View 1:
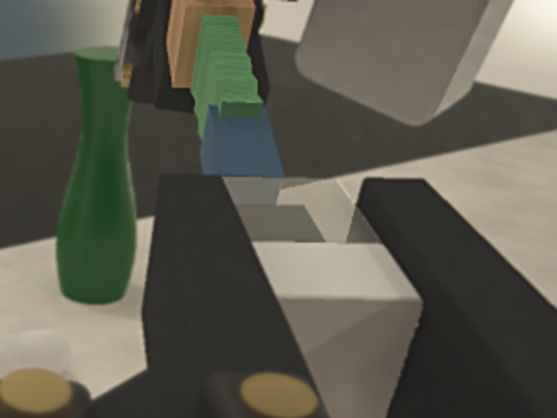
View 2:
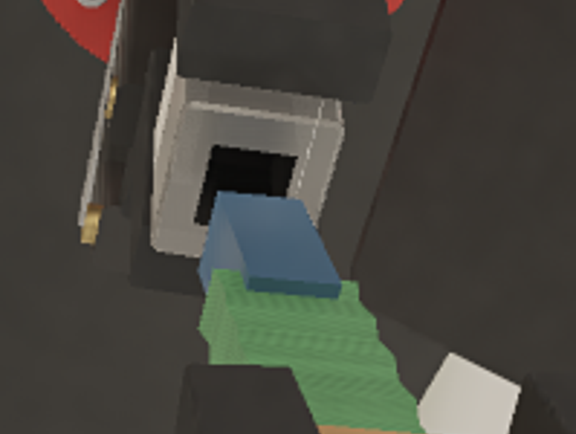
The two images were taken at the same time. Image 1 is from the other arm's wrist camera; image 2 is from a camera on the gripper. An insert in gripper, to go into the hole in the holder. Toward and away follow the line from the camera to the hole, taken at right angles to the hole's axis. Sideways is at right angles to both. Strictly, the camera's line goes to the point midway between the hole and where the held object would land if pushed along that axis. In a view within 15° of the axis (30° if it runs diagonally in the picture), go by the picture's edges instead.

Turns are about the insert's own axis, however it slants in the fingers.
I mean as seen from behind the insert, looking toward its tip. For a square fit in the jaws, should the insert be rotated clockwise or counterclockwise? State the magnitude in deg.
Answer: Counterclockwise, 4.4 degrees
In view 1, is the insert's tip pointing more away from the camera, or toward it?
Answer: Toward
